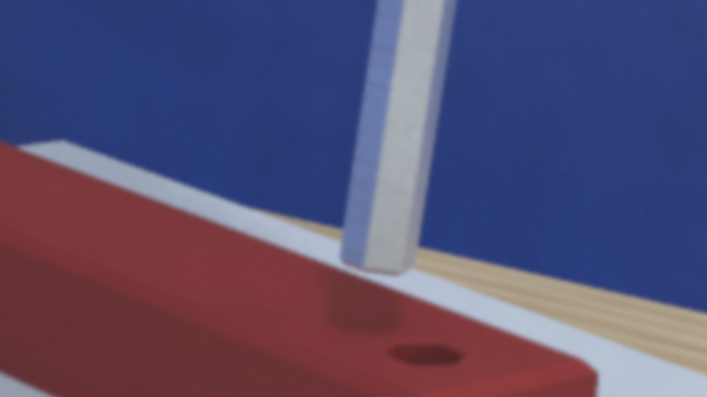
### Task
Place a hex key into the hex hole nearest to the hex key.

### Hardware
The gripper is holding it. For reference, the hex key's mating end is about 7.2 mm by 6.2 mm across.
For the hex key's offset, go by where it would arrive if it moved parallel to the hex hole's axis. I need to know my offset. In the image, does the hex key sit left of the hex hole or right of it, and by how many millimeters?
Left of it, 5.0 mm
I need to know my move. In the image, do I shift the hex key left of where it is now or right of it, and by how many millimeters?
Right of it, 5.0 mm
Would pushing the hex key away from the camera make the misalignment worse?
Yes
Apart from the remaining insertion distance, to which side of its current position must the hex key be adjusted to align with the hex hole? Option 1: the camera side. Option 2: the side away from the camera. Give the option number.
1
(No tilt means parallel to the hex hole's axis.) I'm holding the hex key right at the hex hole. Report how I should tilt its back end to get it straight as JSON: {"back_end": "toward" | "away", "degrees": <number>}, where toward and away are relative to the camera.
{"back_end": "toward", "degrees": 6}
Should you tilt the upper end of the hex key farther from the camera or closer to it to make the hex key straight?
closer
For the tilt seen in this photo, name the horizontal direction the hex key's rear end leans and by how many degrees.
Right, 5°
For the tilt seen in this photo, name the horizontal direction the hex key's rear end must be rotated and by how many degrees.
Left, 5°
